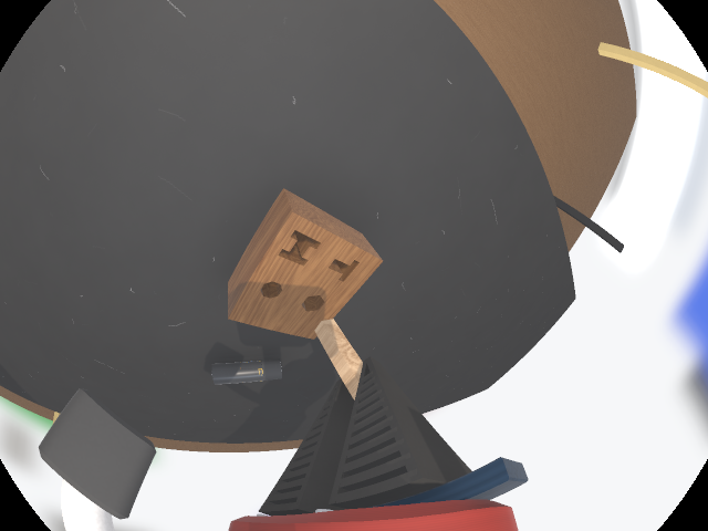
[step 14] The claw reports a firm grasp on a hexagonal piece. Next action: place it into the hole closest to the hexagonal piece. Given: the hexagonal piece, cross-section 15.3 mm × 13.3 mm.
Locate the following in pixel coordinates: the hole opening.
(313, 303)
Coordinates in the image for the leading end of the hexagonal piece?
(326, 328)
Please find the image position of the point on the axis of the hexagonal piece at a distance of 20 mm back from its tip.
(340, 351)
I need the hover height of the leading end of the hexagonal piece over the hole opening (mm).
20.6 mm
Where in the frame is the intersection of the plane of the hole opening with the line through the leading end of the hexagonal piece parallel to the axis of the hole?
(317, 304)
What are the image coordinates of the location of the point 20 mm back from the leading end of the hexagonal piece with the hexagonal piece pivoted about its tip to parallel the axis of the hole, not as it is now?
(337, 355)
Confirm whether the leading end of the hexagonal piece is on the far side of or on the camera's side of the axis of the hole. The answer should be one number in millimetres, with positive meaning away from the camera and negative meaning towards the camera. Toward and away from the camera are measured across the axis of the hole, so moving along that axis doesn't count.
2.1
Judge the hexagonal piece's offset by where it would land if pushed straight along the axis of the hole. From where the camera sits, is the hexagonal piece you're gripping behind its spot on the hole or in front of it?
Behind
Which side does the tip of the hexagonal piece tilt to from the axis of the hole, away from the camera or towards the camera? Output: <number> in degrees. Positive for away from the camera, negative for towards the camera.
7
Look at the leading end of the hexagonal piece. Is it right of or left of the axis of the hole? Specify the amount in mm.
Right, 2.3 mm
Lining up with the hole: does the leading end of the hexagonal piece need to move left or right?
Left
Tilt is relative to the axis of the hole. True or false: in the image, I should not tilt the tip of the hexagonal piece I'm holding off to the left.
True
